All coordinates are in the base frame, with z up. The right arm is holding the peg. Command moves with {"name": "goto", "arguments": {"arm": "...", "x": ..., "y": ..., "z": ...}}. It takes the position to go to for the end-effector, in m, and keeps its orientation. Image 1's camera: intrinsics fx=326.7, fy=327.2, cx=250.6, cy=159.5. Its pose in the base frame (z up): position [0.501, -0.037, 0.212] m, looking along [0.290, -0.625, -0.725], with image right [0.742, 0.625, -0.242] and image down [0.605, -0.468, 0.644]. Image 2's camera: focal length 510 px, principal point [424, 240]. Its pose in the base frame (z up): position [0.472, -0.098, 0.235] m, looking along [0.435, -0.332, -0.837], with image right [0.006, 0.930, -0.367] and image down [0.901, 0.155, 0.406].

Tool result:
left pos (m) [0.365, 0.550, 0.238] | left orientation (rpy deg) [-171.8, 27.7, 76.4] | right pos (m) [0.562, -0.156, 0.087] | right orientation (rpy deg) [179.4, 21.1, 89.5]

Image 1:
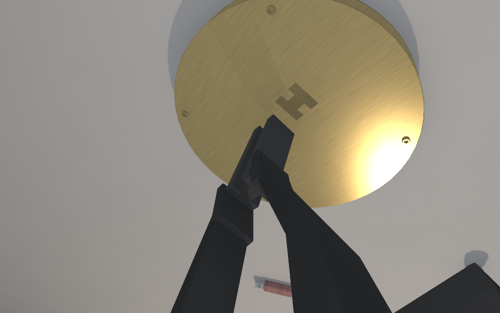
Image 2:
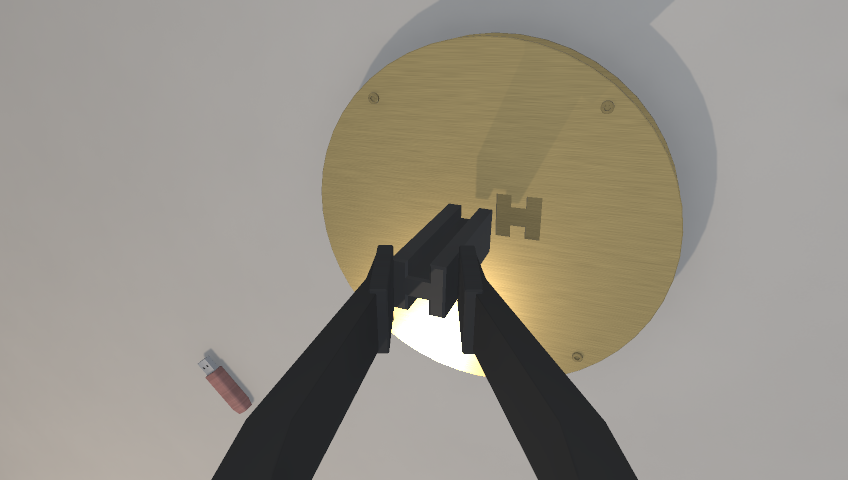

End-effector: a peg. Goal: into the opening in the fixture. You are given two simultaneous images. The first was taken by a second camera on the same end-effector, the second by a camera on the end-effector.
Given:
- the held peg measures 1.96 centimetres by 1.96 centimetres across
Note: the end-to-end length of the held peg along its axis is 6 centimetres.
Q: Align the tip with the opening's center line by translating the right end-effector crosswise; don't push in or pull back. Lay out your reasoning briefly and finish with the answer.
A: Now at [0.562, -0.156, 0.087]
Move by [-0.001, 0.018, 0.000]
x: 0.562 - 0.001 = 0.561
y: -0.156 + 0.018 = -0.138
z: 0.087 + 0.000 = 0.087
=> {"name": "goto", "arguments": {"arm": "right", "x": 0.561, "y": -0.138, "z": 0.087}}
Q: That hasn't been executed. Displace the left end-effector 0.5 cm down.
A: {"name": "goto", "arguments": {"arm": "left", "x": 0.365, "y": 0.550, "z": 0.233}}
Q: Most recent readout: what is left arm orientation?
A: [-171.8, 27.7, 76.4]
